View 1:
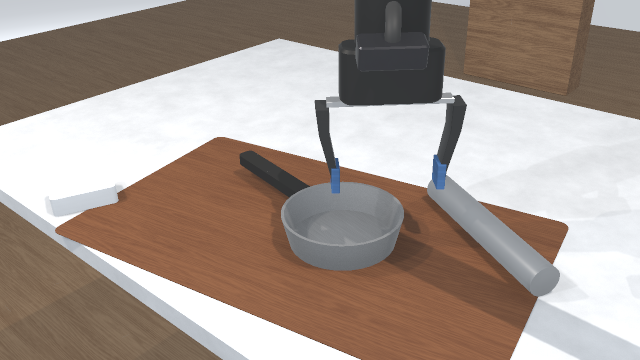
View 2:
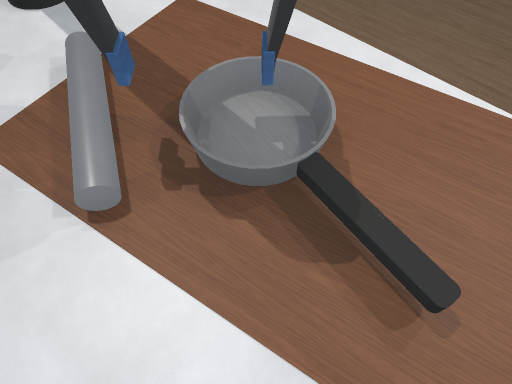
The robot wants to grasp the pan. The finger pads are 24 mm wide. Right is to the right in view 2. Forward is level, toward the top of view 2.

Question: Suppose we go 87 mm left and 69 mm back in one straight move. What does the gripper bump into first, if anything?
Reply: Nothing
